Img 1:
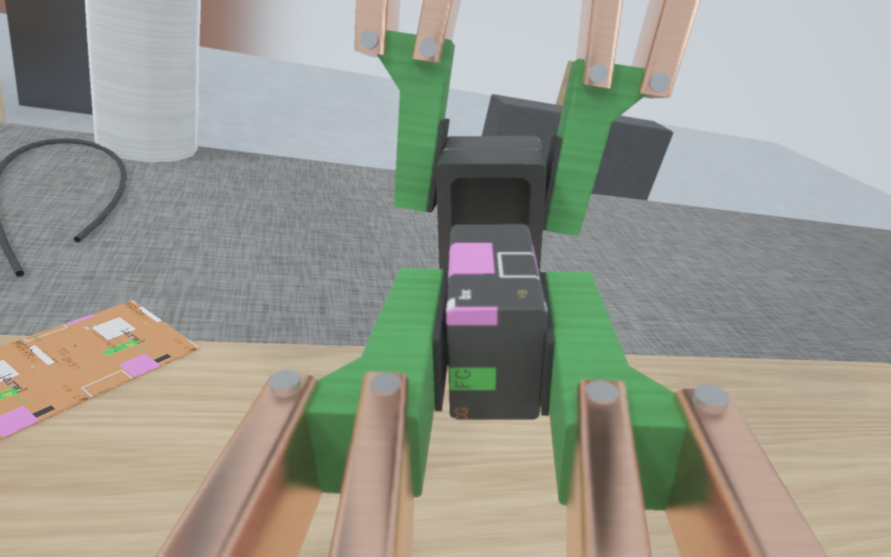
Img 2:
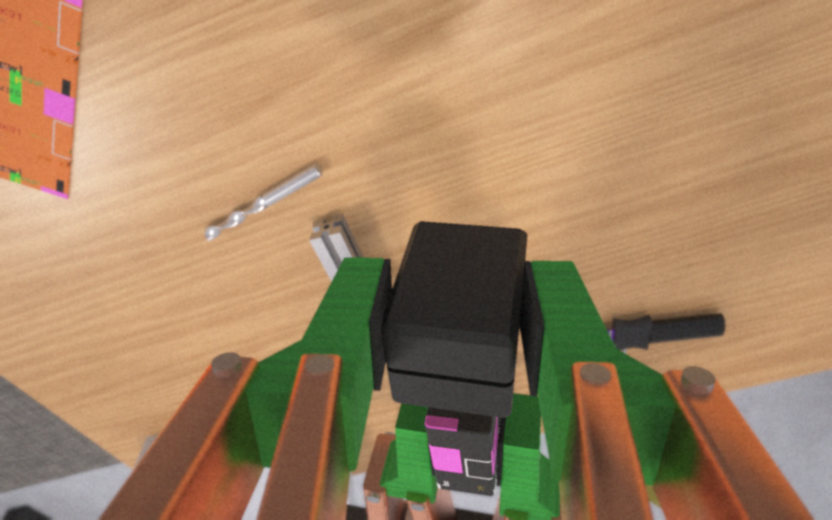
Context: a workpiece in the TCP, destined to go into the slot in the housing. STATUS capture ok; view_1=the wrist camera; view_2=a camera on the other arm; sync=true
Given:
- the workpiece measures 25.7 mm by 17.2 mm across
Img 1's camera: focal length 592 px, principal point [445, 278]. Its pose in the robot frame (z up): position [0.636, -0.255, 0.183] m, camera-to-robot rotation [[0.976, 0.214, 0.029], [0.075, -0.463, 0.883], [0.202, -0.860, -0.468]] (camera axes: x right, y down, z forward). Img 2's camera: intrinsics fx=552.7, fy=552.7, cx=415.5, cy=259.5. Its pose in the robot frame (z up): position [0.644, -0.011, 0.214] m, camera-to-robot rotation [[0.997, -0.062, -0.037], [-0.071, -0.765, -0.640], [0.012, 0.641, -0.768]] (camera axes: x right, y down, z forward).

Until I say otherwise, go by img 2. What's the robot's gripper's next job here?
Swing the workpiece's tail end 3.0° left, pivoting on its leading end. Move the workpiece 2.0 mm toward the camera. Then slide it straight in.

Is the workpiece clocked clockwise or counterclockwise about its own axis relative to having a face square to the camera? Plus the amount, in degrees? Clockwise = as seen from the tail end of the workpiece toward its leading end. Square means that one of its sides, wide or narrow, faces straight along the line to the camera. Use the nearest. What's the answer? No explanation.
Counterclockwise, 13.7°
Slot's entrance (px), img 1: [489, 230]
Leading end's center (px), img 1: [489, 274]
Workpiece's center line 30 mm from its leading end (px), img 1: [494, 353]
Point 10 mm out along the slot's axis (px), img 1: [489, 247]
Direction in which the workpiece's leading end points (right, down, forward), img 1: [0.03, -0.50, 0.87]
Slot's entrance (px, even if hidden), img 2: [460, 347]
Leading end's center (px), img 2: [464, 388]
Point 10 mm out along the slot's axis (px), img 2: [461, 372]
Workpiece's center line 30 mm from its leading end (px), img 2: [470, 446]
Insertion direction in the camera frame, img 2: [-0.07, -0.74, -0.67]
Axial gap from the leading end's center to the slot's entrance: 19.8 mm
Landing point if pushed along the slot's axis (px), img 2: [462, 341]
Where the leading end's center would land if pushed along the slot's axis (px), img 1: [490, 237]
